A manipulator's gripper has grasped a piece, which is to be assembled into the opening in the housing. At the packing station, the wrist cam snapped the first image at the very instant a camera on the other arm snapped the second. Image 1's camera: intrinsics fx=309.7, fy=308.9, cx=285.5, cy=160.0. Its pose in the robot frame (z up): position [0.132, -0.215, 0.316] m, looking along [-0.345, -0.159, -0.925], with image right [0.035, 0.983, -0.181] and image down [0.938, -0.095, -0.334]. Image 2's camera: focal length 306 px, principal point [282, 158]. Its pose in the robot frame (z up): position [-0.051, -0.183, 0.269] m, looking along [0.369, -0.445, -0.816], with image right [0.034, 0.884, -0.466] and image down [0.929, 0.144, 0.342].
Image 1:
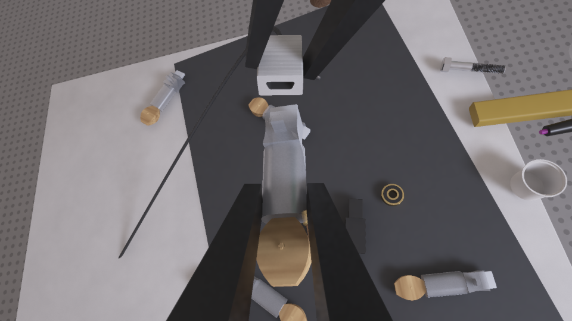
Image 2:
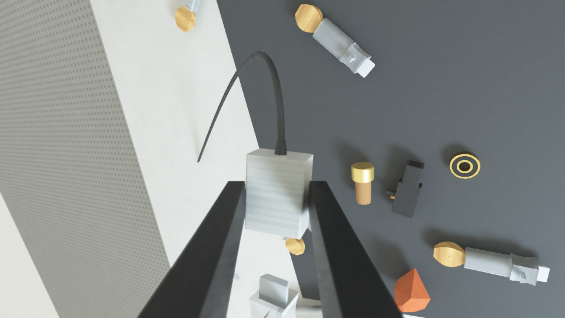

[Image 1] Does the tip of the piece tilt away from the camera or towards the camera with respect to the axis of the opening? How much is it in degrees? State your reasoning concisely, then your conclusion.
Tip at [284, 108]
50 mm back along its center line: [284, 196]
If it were straight, that would be at [284, 196]
The difference has a component of 0.0 px away from the camera
At about 0.91 px/mm, that's 0.0 / 0.91 = 0.0 mm
Its rear end leans asin(0.0 / 50) = 0° that way
Answer: 0 deg
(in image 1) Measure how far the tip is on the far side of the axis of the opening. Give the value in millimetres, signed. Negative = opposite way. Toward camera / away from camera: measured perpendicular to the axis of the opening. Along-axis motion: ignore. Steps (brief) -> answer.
Image 1: tip at [284, 108], opening at [280, 85]
Image 2: tip at [275, 279], opening at [277, 226]
Let g be the gap along the axis, d the offset away from image 1's camera, and s the offset to the right in image 1
s ≈ 2.3 mm
In image 1 it looks 11.7 mm out along the axis: 0.72 g + 0.69 d - 0.01 s = 11.7
In image 2 it looks 23.4 mm out along the axis: 0.91 g - 0.41 d + 0.12 s = 23.4
Solving: g = 22.5 mm, d = -6.5 mm
Answer: -6.5
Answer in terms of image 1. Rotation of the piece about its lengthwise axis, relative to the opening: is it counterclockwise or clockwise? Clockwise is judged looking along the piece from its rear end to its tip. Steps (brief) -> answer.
Across its tip, its midline runs from [271, 110] to [297, 106]
Matched to the opening, that would run from [271, 108] to [297, 108]
So it's rolled about 11° counterclockwise
Answer: counterclockwise
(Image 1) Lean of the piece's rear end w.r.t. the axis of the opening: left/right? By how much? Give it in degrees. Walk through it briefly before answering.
Tip at [284, 108]
50 mm back along its center line: [284, 196]
If it were straight, that would be at [284, 196]
The difference has a component of 0.0 px left
At about 2.27 px/mm, that's 0.0 / 2.27 = 0.0 mm
Its rear end leans asin(0.0 / 50) = 0° that way
Answer: 0 deg
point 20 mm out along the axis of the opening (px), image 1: [280, 112]
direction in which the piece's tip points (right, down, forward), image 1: [0.00, -0.86, 0.50]
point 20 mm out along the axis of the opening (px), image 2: [275, 265]
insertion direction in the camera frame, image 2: [0.05, -0.97, -0.22]
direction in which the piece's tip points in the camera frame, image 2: [0.05, -0.97, -0.22]
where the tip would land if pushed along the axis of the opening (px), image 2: [277, 233]
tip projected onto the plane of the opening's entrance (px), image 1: [284, 77]
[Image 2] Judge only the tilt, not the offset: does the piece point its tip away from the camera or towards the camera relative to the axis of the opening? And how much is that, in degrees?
0 deg
